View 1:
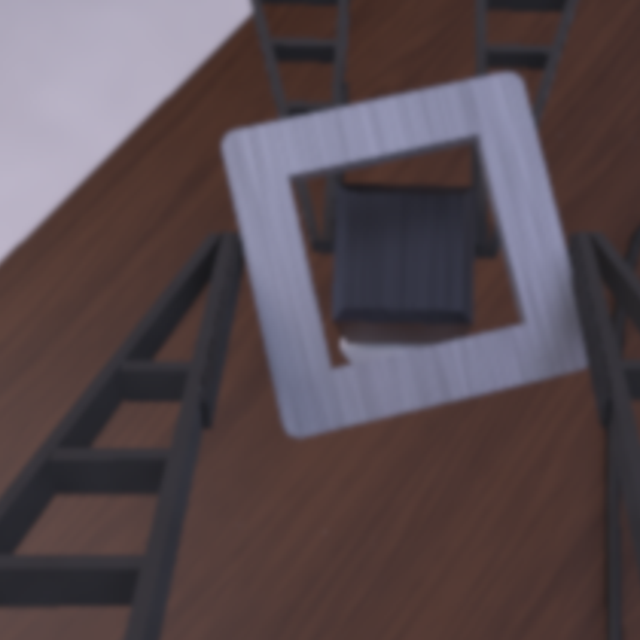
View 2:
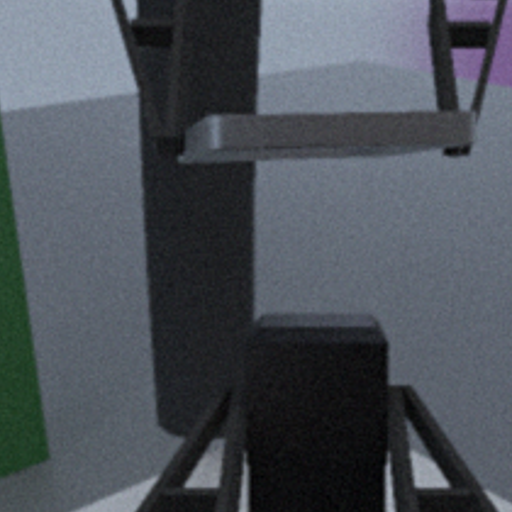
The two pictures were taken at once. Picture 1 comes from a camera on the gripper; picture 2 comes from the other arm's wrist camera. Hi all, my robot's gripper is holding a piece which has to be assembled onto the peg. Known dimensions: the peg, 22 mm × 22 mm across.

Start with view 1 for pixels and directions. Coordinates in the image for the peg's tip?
(404, 251)
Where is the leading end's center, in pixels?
(405, 254)
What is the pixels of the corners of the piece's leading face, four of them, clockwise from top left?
(223, 142), (514, 79), (588, 368), (288, 440)
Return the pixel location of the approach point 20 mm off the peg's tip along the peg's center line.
(404, 228)
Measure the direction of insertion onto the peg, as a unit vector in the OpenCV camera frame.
[-0.02, 0.16, 0.99]
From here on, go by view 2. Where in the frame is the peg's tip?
(316, 319)
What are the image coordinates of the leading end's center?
(315, 154)
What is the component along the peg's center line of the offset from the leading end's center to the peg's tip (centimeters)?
2.65 cm
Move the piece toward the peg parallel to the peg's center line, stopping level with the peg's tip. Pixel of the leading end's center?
(315, 316)
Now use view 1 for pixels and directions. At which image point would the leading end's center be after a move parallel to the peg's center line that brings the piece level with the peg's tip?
(405, 280)
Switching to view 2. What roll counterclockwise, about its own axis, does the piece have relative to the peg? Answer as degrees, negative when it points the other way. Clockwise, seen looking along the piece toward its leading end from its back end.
15
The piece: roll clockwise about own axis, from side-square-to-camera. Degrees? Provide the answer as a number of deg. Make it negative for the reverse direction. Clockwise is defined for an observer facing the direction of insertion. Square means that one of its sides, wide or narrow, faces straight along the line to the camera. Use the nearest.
-15
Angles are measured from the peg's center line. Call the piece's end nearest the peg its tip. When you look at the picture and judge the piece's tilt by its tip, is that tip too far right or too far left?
The tip is too far right.
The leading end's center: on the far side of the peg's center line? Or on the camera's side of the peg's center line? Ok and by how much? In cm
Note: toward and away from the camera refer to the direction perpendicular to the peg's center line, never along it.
Far side, 0.46 cm
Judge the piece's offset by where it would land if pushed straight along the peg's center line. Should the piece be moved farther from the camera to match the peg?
No
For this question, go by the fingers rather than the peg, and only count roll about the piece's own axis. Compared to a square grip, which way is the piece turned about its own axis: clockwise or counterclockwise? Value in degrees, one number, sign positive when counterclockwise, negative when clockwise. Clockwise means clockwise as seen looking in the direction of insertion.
13
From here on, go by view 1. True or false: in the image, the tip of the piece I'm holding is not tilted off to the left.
False
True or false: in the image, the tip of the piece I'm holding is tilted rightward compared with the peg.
False
